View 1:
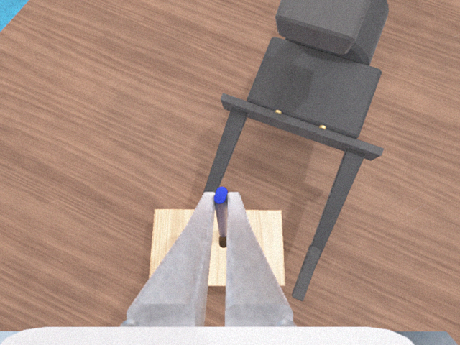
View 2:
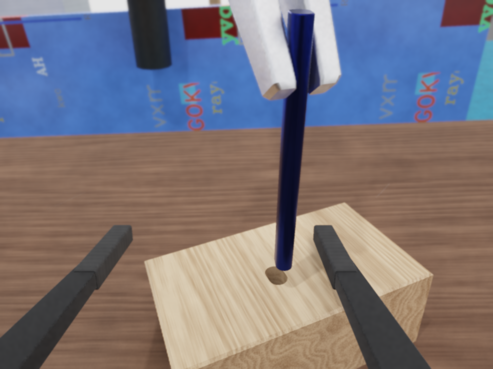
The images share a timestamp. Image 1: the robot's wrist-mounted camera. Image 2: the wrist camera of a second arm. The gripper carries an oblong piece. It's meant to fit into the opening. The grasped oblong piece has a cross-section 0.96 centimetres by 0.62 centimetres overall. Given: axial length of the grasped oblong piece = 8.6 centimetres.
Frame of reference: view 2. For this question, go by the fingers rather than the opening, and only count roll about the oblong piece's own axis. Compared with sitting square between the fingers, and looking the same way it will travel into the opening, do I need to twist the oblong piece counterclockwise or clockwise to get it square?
counterclockwise

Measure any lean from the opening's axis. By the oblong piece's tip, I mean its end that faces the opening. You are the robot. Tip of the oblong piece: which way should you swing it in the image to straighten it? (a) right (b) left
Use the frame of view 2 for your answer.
a

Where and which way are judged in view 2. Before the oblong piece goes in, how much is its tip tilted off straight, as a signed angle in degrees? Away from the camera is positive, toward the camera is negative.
+1.9°

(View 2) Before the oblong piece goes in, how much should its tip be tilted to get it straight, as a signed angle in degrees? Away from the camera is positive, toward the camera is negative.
-1.9°

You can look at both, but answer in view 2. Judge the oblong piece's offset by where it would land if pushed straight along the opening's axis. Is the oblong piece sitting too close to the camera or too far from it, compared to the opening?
Too close

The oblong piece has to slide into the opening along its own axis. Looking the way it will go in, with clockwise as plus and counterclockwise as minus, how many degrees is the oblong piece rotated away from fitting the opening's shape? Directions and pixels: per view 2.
+18.0°

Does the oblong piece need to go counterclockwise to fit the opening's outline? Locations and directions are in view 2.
Yes

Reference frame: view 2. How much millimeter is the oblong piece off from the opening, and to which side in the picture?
3 mm to the right
